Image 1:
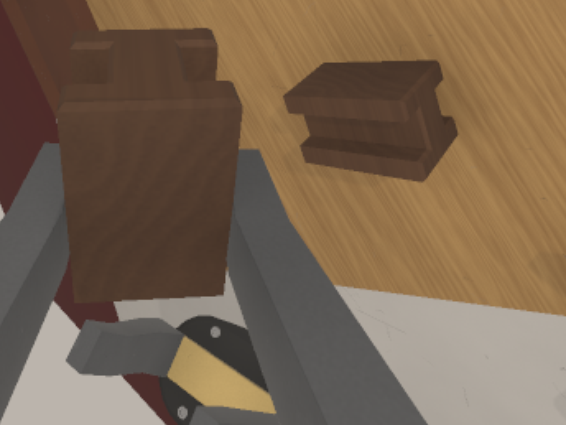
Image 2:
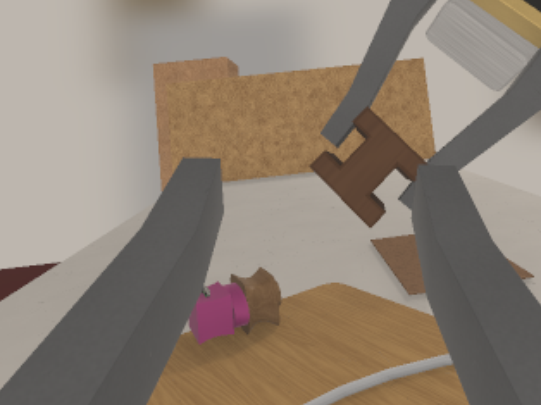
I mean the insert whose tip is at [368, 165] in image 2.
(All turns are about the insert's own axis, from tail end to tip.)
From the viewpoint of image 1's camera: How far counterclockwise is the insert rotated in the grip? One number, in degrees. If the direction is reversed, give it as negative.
5
